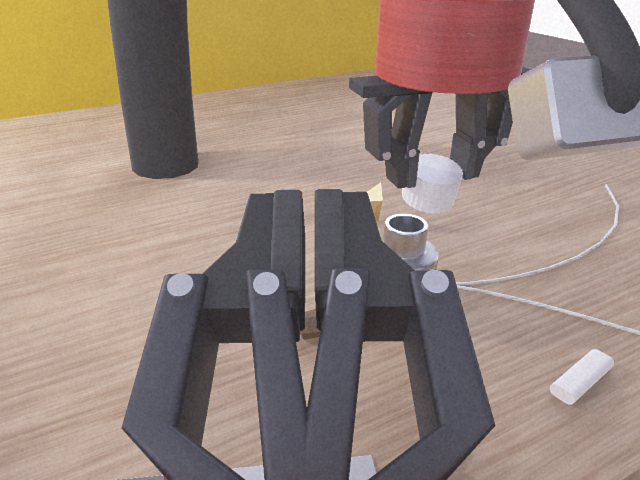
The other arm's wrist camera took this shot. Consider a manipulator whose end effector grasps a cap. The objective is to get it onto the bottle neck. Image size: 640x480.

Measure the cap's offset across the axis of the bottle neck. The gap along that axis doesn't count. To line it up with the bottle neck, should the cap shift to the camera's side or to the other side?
the camera's side
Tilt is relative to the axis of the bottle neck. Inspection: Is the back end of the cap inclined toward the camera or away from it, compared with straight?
The back end is inclined 9° toward the camera.
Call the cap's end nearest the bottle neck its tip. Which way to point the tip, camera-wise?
Toward the camera.
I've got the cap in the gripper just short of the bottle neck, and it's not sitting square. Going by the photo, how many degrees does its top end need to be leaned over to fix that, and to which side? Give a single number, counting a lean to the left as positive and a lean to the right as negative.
7°
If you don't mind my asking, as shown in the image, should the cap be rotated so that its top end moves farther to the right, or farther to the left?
Its top end should move 7° farther to the left.
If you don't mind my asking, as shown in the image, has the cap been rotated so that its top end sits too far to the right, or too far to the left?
Its top end sits 7° too far to the right.
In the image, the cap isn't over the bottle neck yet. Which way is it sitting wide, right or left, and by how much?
Right, 10.9 mm
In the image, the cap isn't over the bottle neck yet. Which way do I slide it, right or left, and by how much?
Left, 10.9 mm
